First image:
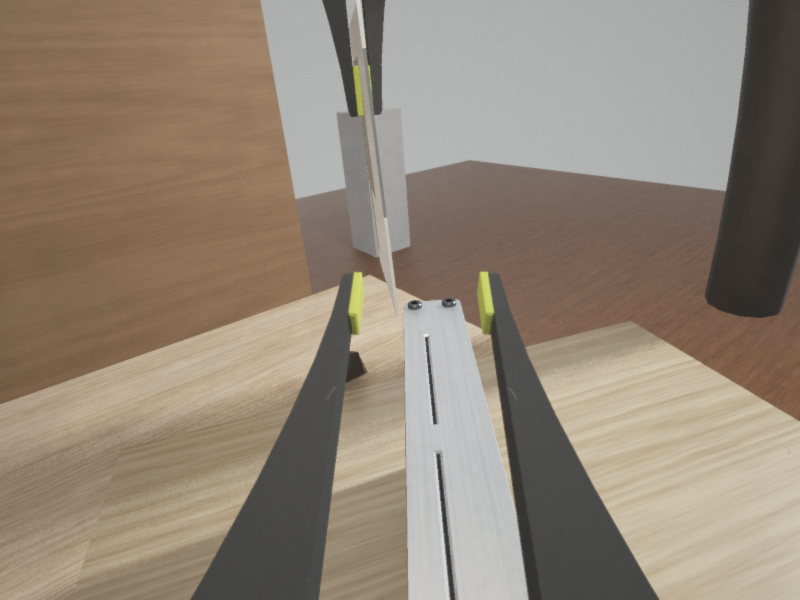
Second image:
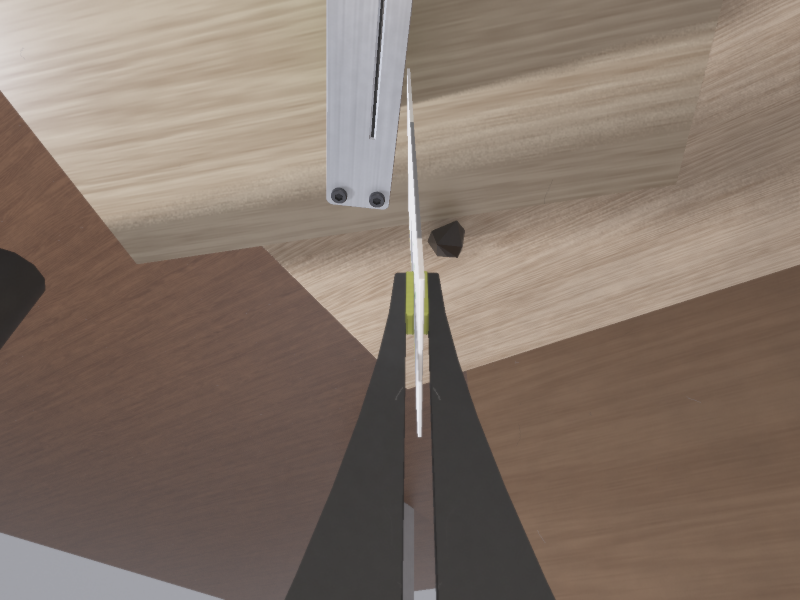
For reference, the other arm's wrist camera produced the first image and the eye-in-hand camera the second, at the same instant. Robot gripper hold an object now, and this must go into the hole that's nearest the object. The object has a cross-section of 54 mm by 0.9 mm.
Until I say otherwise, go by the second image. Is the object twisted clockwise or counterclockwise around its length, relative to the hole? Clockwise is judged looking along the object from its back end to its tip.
counterclockwise
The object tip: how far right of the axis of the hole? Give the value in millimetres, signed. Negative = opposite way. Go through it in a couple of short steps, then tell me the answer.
Tip at [409, 154], hole at [378, 63]
Gap along the axis ≈ 28.2 mm
Pushed straight in, it lands at [409, 116]
Its miss has a component of 35.2 px right
Scale that way ≈ 2.81 px/mm
Offset = 35.2 / 2.81 = 12.5 mm
=> +12.5
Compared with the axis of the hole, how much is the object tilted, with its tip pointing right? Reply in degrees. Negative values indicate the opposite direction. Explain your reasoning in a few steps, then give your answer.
Tip at [409, 154]
50 mm back along its center line: [414, 256]
If it were straight, that would be at [408, 252]
The difference has a component of 6.6 px right
At about 3.94 px/mm, that's 6.6 / 3.94 = 1.7 mm
Its back end leans asin(1.7 / 50) = 2° that way, so its tip points left
=> -2
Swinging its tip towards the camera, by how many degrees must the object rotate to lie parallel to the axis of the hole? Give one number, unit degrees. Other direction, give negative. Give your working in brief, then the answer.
If it were straight, the object would be seen about 28° from end-on
It's seen about 30° from end-on
Its back end leans 30 - 28 = 2° farther from the camera, so its tip points closer to the camera
=> -2
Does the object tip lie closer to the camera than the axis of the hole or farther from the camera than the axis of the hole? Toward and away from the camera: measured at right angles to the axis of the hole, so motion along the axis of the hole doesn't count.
farther
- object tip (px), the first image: [388, 285]
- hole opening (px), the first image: [429, 372]
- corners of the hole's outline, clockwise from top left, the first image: [424, 336], [427, 336], [436, 420], [432, 421]
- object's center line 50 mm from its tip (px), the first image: [370, 144]
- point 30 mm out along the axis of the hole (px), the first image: [425, 298]
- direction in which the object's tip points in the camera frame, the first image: [0.11, 0.90, 0.42]
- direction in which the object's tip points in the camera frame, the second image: [-0.01, -0.73, 0.68]
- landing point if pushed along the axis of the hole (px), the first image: [394, 350]
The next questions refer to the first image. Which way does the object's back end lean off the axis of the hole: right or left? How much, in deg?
left, 2°
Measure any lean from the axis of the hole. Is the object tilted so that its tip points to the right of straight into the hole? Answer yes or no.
yes
